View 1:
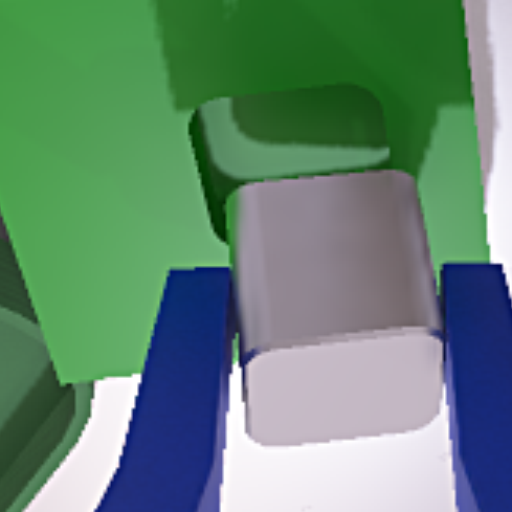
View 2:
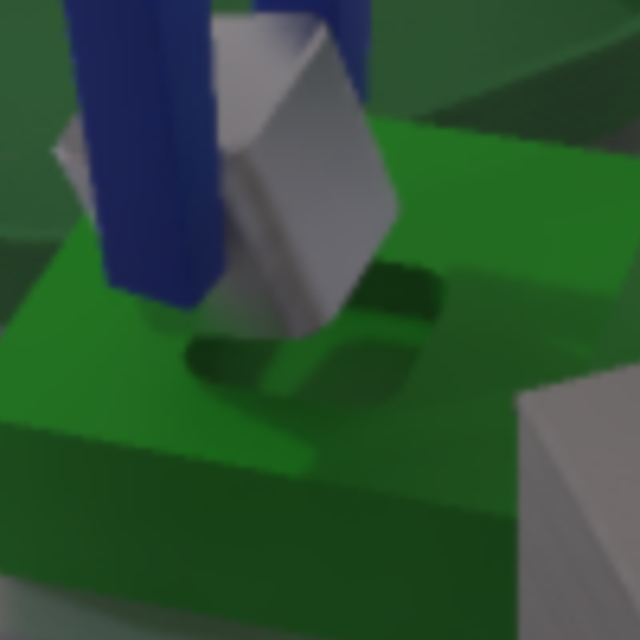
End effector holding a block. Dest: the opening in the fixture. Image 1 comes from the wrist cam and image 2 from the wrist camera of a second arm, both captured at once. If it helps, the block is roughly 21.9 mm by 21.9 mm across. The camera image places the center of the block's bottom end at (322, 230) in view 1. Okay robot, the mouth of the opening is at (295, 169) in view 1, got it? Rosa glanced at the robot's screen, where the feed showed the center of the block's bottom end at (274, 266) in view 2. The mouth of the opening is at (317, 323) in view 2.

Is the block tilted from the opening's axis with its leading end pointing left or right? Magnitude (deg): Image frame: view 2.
right, 16.1°

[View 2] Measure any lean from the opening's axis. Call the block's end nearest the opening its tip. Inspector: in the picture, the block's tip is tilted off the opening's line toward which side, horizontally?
Right

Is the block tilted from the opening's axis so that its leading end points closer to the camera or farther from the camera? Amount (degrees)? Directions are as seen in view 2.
closer, 2.2°

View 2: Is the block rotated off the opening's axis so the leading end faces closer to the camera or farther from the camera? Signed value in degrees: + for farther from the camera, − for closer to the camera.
-2.2

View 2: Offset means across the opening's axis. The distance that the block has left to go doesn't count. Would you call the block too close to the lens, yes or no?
Yes

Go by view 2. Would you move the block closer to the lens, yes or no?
No

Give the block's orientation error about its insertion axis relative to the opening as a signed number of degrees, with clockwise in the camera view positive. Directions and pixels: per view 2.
7.2°

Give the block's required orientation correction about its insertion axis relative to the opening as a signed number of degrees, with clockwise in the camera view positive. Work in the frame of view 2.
-7.2°

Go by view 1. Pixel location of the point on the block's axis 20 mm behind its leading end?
(343, 378)

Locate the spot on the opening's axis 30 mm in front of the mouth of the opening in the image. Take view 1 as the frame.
(291, 341)

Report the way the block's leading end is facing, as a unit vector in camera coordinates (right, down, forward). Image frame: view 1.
[-0.16, -0.76, 0.62]

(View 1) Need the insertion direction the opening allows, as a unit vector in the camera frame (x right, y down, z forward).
[-0.07, -0.58, 0.81]

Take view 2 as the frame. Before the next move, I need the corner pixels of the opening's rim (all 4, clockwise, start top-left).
(249, 238), (459, 273), (390, 414), (169, 375)

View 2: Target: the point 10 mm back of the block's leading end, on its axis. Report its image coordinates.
(236, 185)

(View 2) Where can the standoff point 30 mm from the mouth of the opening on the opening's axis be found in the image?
(294, 66)

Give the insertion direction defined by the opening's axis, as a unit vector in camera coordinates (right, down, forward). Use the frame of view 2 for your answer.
[0.03, 0.70, 0.72]

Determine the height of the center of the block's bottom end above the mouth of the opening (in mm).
8.7 mm

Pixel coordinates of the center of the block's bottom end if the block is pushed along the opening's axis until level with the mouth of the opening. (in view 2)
(281, 335)

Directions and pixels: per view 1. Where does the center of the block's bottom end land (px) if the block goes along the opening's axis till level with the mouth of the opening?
(322, 185)
